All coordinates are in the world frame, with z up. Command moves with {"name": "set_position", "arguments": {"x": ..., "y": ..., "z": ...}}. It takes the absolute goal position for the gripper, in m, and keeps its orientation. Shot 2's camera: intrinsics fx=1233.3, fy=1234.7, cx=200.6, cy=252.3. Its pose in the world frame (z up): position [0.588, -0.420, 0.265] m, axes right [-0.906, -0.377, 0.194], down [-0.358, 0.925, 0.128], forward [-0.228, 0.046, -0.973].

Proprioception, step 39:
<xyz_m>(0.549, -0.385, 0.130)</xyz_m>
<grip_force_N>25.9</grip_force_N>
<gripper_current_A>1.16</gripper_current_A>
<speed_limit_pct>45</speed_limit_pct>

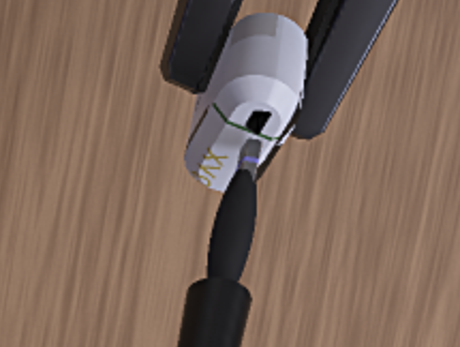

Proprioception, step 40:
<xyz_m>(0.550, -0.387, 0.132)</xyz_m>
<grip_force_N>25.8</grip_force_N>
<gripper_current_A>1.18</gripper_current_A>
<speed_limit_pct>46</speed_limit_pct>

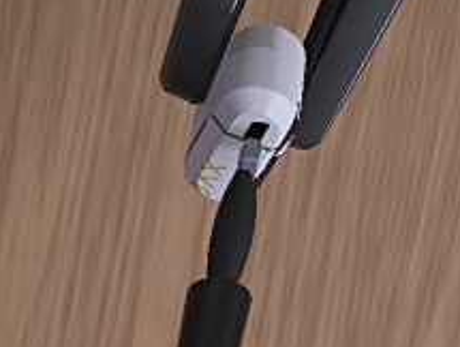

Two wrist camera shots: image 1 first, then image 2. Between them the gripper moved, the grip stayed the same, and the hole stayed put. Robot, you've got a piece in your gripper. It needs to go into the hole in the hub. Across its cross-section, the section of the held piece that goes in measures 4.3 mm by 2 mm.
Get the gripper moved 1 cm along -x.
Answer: {"name": "set_position", "arguments": {"x": 0.540, "y": -0.387, "z": 0.132}}
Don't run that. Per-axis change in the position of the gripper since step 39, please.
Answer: (0.001, -0.002, 0.002)
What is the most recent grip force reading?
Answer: 25.8 N
